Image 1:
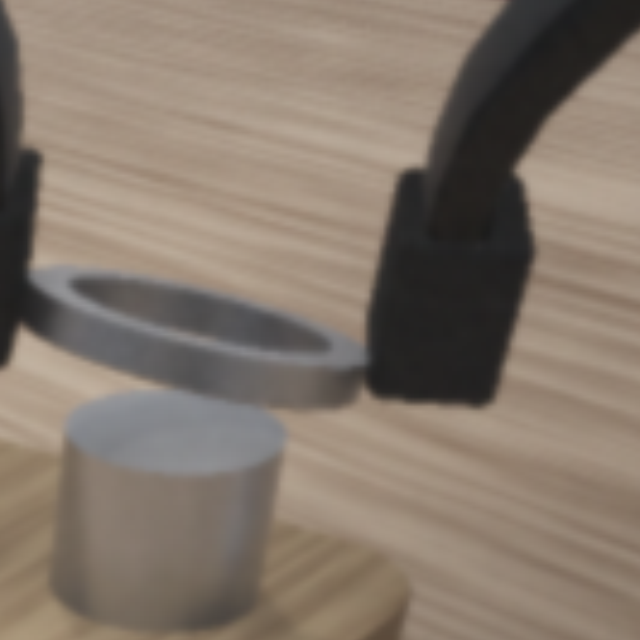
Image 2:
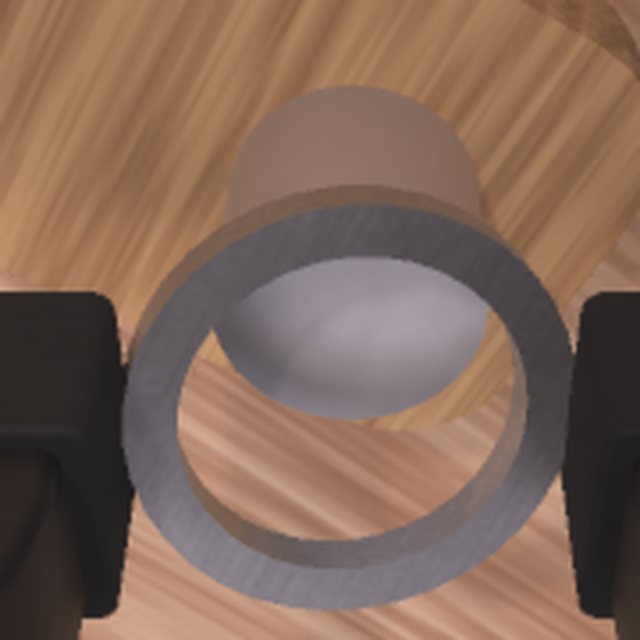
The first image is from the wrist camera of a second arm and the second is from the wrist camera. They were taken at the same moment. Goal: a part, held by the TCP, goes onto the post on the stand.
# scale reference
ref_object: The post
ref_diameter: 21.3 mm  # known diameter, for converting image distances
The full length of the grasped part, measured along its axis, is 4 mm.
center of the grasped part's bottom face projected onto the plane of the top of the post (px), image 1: (173, 438)
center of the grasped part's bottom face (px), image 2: (346, 395)
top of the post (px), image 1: (174, 429)
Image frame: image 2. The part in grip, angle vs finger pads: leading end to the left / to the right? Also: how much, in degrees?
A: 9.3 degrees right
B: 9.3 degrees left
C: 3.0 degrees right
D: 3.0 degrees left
B
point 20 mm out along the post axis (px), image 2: (341, 482)
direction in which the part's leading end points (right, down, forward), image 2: [-0.16, -0.48, 0.86]
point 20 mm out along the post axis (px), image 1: (204, 217)
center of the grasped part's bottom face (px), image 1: (185, 357)
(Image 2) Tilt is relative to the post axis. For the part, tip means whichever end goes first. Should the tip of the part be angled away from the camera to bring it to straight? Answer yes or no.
no
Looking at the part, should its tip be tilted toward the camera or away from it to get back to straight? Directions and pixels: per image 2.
toward
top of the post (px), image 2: (348, 310)
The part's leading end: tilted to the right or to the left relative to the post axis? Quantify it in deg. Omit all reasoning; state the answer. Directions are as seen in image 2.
left, 10.0 degrees
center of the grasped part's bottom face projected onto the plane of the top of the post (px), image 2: (348, 333)
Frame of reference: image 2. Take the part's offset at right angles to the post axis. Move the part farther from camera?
No
